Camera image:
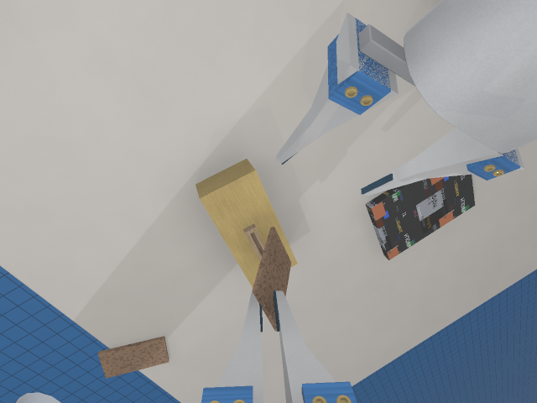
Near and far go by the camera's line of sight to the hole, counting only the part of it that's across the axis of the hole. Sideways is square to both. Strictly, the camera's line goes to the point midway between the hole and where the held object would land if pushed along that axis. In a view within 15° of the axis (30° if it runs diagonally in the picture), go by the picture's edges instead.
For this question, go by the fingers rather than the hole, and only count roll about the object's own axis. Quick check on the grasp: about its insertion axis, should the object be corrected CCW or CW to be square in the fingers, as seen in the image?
CW
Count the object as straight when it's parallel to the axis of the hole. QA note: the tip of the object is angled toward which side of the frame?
Right
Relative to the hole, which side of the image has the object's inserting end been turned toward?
Right
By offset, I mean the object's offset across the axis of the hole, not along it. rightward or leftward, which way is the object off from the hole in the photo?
rightward
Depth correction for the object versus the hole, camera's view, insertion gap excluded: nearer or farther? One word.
farther
